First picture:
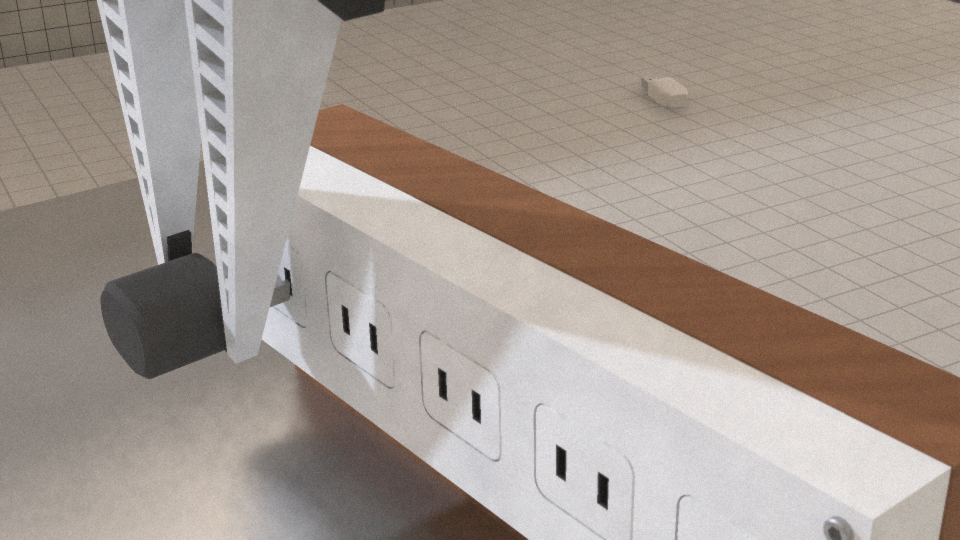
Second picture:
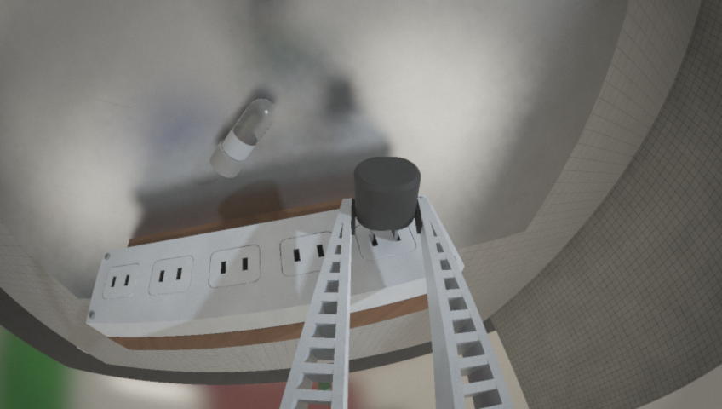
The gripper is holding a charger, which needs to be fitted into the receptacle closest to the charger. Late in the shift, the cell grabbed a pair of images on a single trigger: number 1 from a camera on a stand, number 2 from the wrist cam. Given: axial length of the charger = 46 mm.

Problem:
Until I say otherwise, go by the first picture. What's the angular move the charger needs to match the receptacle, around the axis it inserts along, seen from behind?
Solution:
14 degrees counterclockwise
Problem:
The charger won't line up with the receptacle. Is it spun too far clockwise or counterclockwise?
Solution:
It's spun 14° too far clockwise.
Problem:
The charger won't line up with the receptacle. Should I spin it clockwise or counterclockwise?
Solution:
Spin it 14° counterclockwise.
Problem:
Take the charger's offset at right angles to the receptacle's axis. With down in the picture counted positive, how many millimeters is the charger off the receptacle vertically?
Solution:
0.8 mm
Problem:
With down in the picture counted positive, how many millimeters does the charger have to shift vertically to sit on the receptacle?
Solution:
-0.8 mm
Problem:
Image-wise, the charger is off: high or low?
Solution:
Low
